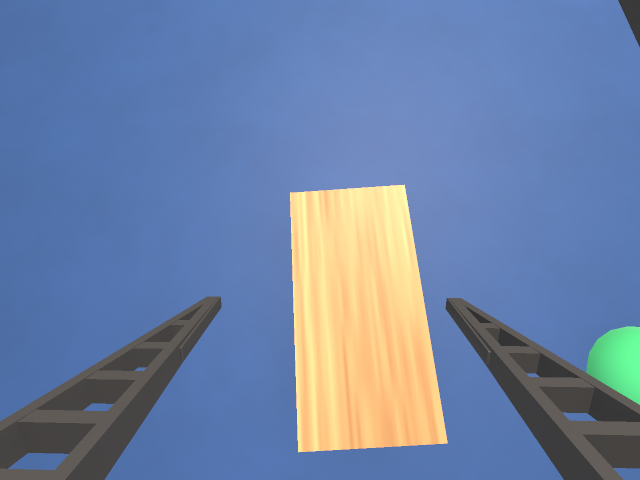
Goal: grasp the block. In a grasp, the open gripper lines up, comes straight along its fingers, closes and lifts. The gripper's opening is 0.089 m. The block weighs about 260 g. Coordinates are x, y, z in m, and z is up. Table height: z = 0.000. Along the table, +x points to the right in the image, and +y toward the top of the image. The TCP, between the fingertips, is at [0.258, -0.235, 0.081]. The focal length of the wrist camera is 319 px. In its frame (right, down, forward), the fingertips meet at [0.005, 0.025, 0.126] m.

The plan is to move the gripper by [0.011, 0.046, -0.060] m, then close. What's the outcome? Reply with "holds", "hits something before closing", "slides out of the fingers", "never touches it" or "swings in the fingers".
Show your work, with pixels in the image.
Open fingertips: [278, 242] and [421, 241]
Their height above the table: 0.021 m
Way in: clear.
The fingers overlap it by 0.056 m from their tips.
Width at the pads: 0.058 m
Once gripped, the pads press on it head-on.
Weight: about 260 g
Center of mass: [353, 310]
The pads can hold that.
Answer: holds

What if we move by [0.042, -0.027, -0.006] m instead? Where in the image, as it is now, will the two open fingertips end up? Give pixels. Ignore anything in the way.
[326, 374] and [562, 378]

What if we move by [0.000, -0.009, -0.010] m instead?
[227, 326] and [441, 328]
